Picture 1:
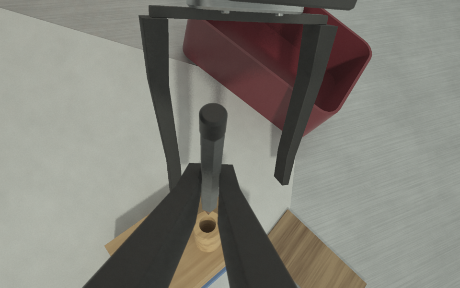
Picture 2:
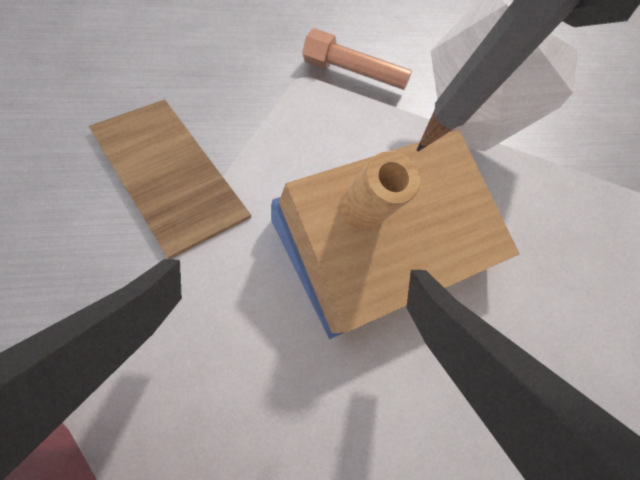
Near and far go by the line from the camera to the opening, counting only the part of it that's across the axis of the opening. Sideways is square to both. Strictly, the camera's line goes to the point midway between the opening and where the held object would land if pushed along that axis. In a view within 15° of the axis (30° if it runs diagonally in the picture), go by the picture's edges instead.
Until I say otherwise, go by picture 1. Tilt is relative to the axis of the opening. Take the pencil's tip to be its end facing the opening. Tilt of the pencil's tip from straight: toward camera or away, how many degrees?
Away, 4°

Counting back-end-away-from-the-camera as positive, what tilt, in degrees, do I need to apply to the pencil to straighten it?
4 degrees

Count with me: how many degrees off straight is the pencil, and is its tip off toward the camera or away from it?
4 degrees, away from the camera.

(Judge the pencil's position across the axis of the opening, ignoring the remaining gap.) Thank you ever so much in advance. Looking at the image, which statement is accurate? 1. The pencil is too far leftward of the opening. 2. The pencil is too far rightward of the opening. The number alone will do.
2

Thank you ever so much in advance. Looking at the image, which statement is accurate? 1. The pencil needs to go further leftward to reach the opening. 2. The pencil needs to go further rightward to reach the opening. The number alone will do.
1
